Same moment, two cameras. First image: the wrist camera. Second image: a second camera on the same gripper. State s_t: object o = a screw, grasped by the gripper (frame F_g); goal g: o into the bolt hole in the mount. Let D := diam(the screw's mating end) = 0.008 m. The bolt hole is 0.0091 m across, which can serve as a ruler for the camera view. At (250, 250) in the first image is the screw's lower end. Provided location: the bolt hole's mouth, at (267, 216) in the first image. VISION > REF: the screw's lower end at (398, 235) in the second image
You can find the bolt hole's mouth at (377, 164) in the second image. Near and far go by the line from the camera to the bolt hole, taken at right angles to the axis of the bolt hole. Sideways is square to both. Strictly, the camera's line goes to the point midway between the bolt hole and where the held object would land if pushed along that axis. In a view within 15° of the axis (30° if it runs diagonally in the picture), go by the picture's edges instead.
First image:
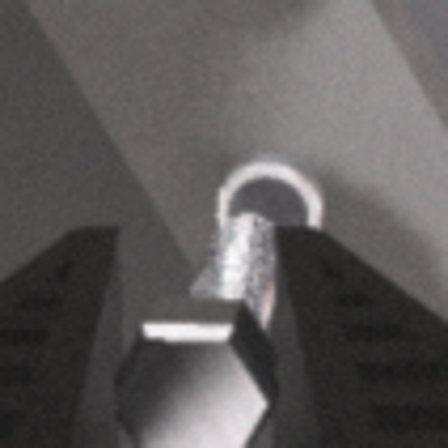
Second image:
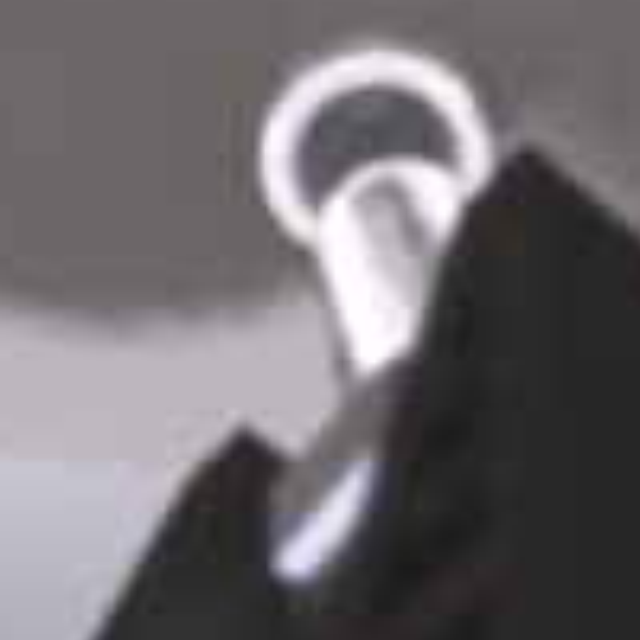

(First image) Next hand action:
It's lined up and straight, so slide it straight in.
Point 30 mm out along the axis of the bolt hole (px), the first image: (228, 316)
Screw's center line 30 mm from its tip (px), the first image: (203, 367)
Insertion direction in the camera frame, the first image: [0.09, -0.23, 0.97]
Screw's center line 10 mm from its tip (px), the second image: (414, 313)
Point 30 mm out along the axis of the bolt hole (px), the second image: (422, 396)
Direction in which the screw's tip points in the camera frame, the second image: [-0.05, -0.36, 0.93]
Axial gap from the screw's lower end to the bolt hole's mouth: 12 mm
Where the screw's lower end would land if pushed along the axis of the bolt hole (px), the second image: (383, 157)
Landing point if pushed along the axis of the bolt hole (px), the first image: (263, 216)

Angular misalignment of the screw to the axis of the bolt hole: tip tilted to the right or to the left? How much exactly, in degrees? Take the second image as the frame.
0°

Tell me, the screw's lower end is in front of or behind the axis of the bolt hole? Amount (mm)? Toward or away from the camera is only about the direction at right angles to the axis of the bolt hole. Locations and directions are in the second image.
0 mm
